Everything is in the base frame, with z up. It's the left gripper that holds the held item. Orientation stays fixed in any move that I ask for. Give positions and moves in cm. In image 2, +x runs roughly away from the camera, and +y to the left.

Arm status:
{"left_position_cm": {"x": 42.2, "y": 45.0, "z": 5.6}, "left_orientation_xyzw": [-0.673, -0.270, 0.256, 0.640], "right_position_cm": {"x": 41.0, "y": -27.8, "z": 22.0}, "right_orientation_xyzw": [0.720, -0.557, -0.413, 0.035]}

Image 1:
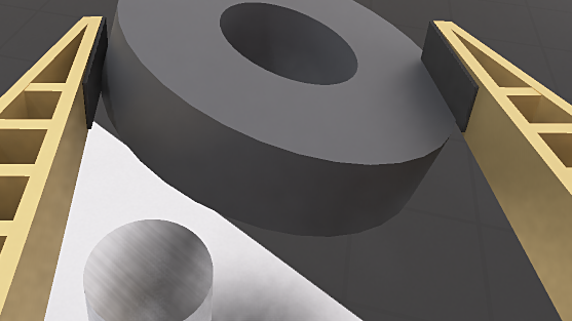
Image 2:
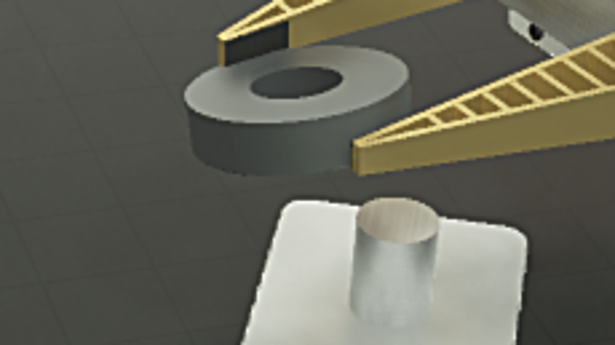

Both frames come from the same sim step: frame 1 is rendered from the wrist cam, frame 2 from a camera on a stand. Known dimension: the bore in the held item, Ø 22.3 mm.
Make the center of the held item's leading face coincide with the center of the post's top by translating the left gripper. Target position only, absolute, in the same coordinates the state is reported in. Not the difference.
{"x": 42.1, "y": 42.5, "z": 3.6}

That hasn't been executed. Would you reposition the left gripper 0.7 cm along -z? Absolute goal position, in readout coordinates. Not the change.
{"x": 42.2, "y": 45.0, "z": 4.9}
